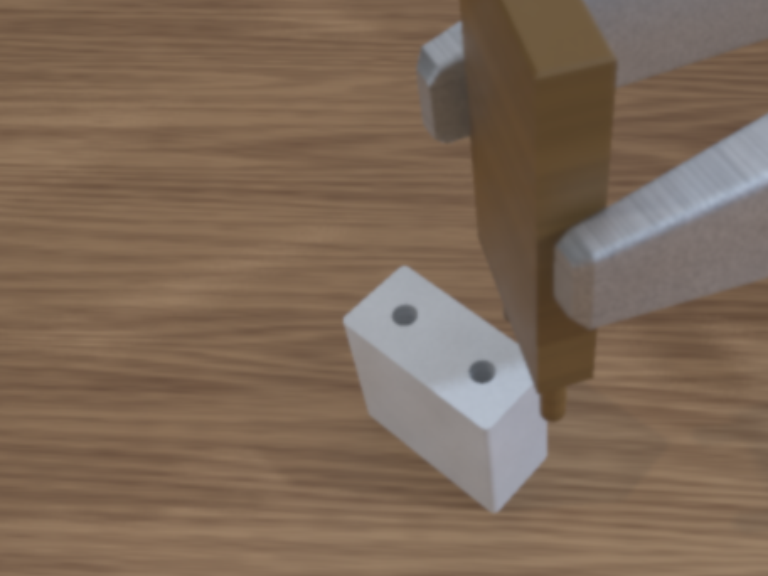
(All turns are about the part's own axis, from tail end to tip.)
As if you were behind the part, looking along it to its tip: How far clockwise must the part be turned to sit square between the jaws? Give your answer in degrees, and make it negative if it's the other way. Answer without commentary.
-13
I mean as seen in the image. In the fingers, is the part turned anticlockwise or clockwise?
clockwise
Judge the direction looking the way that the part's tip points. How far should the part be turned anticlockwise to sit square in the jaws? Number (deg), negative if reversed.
13
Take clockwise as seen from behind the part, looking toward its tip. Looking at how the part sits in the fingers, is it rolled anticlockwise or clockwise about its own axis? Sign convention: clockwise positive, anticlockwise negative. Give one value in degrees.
13
